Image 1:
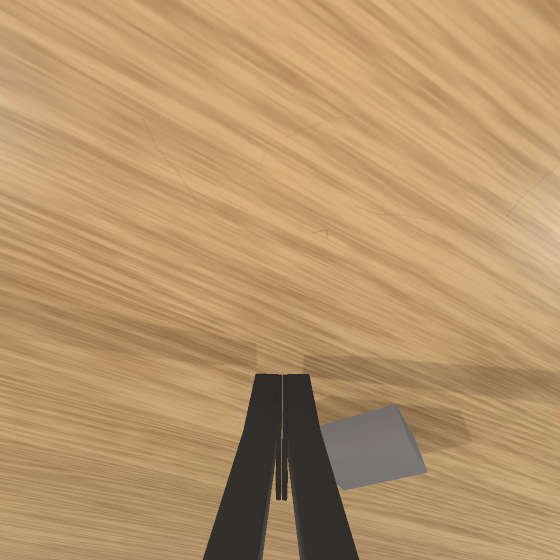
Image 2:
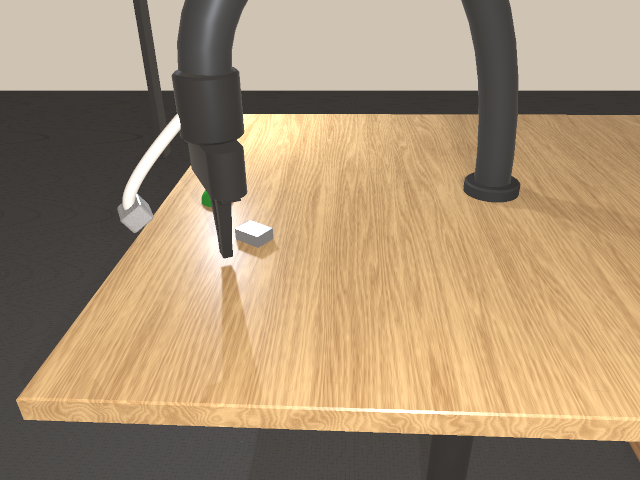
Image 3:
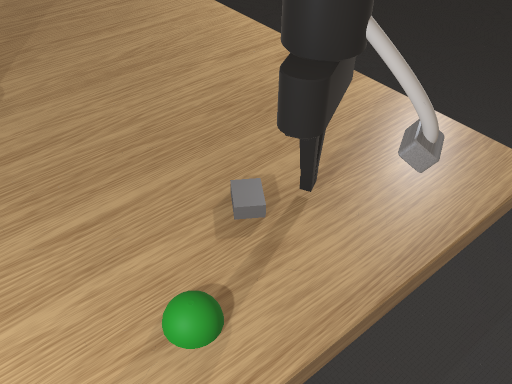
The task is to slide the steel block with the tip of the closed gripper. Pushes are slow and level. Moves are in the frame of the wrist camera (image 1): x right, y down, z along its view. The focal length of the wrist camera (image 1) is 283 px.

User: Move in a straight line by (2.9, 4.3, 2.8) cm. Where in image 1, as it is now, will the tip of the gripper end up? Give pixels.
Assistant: (341, 453)

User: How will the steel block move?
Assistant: It slides, and turns counterclockwise by about 25° (seen from above).

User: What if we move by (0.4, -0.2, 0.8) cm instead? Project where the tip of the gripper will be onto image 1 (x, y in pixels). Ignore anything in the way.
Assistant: (291, 372)
